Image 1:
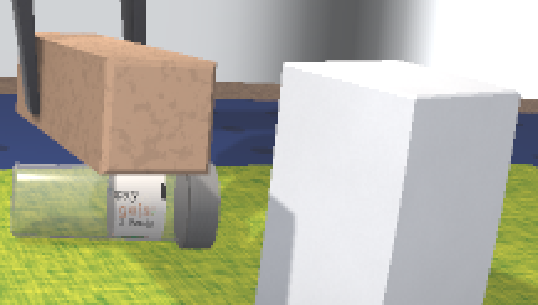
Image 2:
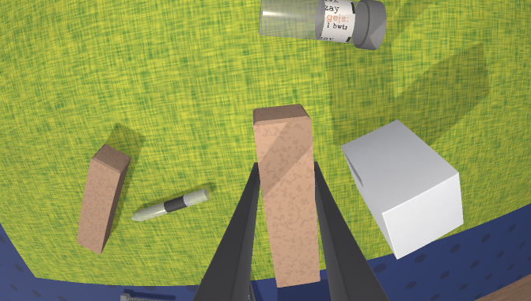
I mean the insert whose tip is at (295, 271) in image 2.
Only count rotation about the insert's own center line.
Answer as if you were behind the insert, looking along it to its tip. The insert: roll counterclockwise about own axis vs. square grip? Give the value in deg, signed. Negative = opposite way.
6.0
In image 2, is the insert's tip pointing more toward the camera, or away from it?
away
